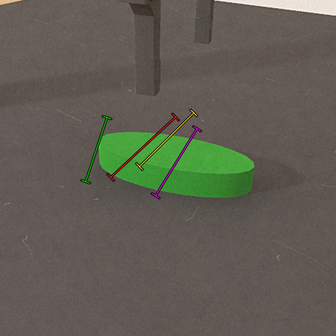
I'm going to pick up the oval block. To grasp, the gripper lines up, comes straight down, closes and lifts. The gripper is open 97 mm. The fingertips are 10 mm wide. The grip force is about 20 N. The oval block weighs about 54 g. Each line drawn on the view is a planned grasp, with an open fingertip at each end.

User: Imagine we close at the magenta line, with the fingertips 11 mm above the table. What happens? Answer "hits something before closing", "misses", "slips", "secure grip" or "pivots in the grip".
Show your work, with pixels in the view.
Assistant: Open fingertips: (155, 195) and (197, 128)
Way in: clear.
The fingers overlap it by 5 mm from their tips.
Width at the pads: 45 mm
Once gripped, the pads press on it head-on.
Weight: about 54 g
Center of mass: (173, 162), 3 mm horizontally from the middle of where it's gripped
The pads can hold that.
Answer: secure grip
